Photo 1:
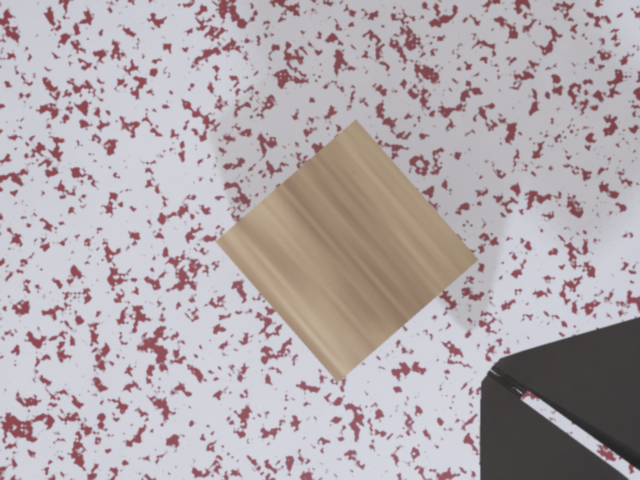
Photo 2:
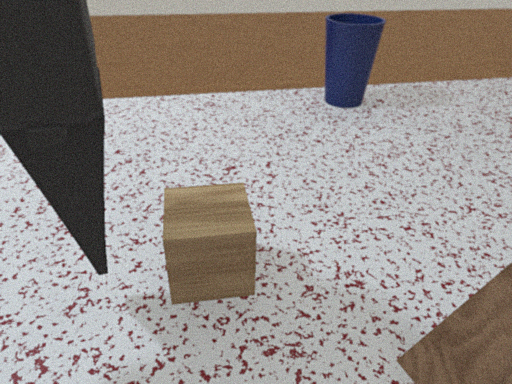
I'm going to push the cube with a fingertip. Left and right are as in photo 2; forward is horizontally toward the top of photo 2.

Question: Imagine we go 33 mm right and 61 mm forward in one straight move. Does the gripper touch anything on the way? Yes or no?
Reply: Yes
